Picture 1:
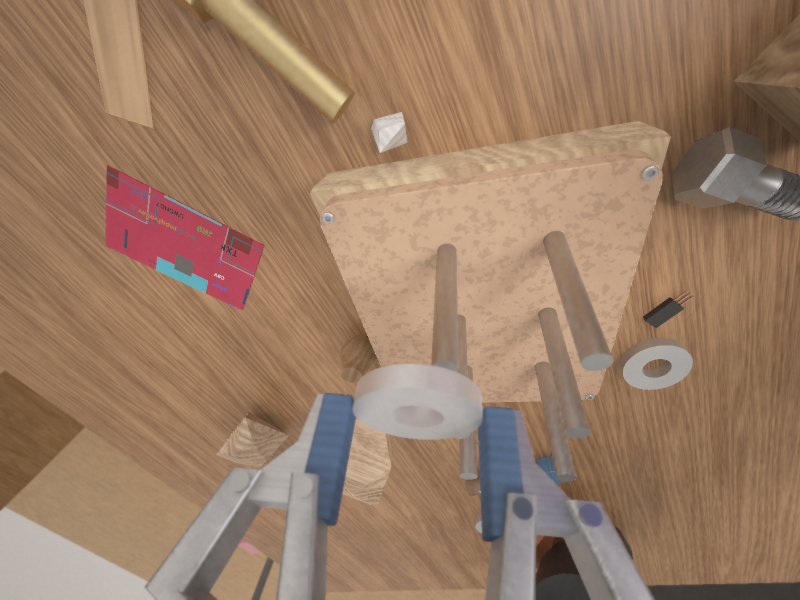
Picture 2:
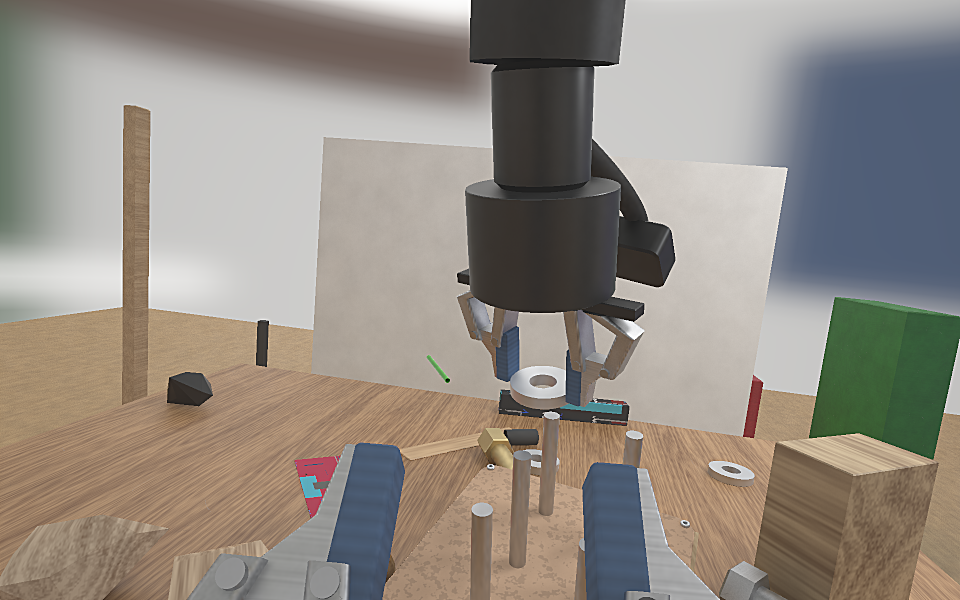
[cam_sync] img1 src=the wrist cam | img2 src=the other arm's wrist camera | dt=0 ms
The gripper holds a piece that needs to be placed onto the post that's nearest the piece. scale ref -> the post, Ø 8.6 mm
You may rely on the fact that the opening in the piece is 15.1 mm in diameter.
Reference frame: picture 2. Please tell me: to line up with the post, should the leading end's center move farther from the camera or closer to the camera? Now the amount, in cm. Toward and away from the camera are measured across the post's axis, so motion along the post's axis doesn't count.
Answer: Closer, 0.55 cm

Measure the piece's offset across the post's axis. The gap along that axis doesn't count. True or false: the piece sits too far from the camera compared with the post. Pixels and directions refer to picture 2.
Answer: True

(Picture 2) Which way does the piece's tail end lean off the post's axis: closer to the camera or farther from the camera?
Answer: Closer

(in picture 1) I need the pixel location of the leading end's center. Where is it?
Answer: (418, 394)

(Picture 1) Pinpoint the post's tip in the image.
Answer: (444, 369)

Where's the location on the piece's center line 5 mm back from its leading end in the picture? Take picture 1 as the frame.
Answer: (417, 411)

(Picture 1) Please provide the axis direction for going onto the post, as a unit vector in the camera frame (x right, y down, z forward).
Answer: [0.09, -0.70, 0.71]

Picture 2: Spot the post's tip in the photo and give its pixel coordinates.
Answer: (551, 415)

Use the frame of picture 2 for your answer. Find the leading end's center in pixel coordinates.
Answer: (542, 391)

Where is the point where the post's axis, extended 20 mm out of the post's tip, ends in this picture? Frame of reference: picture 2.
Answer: (554, 381)

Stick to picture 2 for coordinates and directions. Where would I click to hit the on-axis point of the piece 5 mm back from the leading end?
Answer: (543, 383)

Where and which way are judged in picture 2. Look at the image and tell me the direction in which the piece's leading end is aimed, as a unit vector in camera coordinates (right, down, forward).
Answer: [0.04, 0.93, 0.37]

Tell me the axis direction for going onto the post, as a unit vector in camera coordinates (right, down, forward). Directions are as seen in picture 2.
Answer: [-0.02, 0.96, 0.29]

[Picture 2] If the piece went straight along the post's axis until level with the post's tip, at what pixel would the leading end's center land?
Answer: (541, 409)

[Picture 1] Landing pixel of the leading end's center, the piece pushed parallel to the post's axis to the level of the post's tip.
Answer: (420, 363)
